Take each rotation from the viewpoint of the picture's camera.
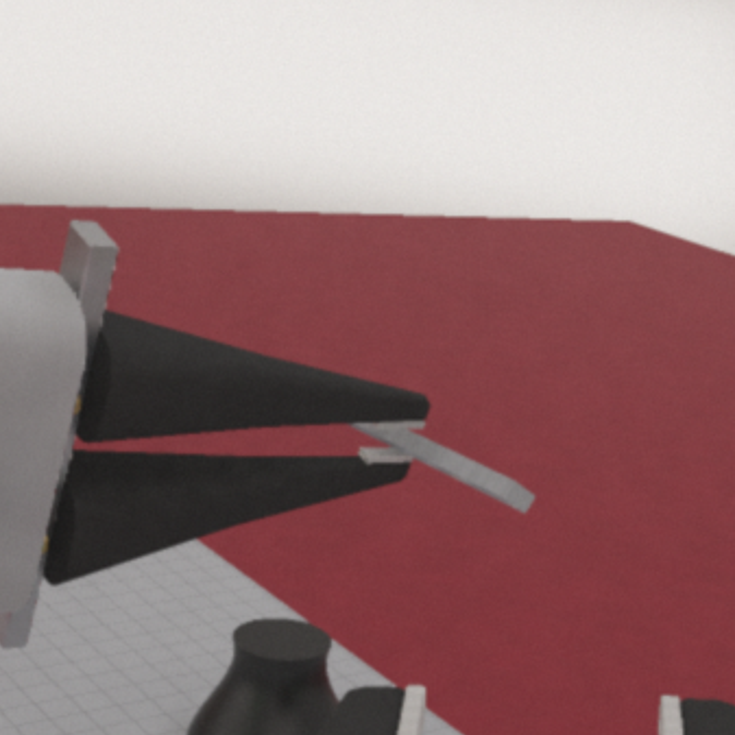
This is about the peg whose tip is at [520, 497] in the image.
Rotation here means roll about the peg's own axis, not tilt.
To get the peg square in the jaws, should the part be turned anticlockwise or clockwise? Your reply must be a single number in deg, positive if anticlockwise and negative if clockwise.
+30
